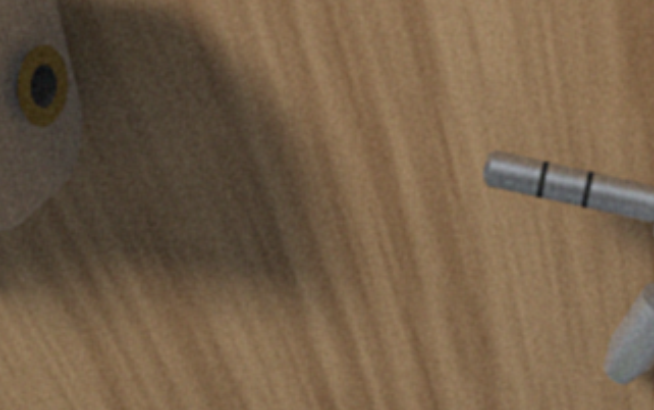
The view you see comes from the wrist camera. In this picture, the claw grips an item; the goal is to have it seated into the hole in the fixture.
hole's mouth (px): (43, 86)
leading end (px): (485, 166)
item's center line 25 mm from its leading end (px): (633, 199)
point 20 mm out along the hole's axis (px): (181, 106)
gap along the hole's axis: 67.4 mm
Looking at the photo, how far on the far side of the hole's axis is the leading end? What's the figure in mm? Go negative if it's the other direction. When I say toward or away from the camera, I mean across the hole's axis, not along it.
+0.2
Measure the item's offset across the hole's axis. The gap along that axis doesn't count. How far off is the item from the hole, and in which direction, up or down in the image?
2.4 mm down
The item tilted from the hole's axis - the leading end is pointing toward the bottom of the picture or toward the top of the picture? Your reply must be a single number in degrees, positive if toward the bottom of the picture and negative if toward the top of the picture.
-4
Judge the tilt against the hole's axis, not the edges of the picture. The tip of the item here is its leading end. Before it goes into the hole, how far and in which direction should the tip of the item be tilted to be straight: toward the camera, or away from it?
5° away from the camera
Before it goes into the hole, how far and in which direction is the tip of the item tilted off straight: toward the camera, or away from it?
5° toward the camera
